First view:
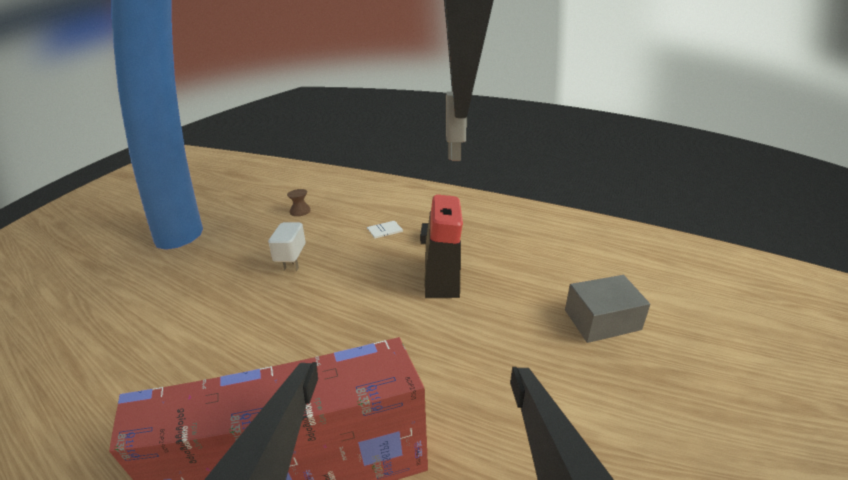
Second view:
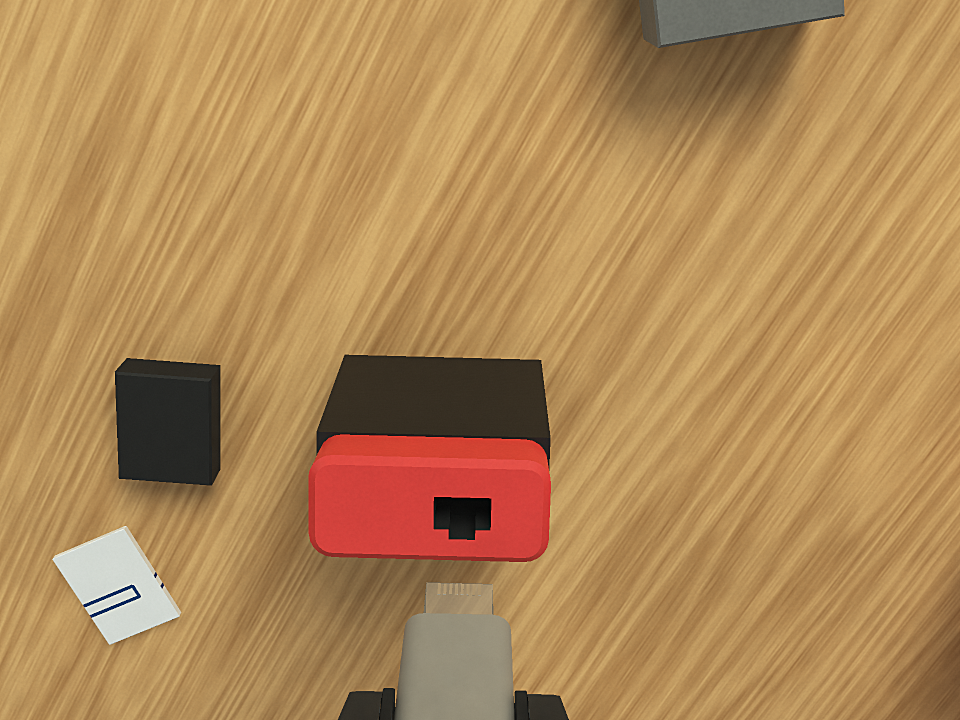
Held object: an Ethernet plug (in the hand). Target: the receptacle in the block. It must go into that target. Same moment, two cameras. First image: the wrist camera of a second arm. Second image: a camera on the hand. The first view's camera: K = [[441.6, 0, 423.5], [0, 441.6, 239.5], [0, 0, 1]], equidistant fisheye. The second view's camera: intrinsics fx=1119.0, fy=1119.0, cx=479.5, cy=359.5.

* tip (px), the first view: (455, 158)
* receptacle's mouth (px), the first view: (447, 211)
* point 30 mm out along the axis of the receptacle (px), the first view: (452, 176)
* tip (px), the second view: (459, 598)
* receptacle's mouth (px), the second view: (462, 513)
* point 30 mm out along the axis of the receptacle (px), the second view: (458, 569)
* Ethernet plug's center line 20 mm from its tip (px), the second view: (456, 667)
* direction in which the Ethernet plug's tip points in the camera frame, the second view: [0.00, -0.34, 0.94]
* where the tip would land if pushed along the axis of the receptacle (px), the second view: (464, 510)
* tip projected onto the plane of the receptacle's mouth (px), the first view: (448, 211)
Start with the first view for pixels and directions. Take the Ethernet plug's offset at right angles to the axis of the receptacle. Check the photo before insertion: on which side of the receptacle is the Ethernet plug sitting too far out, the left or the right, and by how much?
The right, 1 mm
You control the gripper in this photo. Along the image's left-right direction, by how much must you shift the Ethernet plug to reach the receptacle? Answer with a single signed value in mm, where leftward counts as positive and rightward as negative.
+1 mm
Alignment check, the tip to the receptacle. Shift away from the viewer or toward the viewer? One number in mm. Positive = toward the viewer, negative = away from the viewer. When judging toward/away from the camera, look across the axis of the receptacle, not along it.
0
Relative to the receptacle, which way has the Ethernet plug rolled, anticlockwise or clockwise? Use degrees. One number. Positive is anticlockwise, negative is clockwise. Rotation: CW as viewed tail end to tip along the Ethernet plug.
0
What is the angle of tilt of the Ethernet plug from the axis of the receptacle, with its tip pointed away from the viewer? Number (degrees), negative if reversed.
1
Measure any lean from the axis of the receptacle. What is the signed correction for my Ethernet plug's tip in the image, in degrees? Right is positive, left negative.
-7°
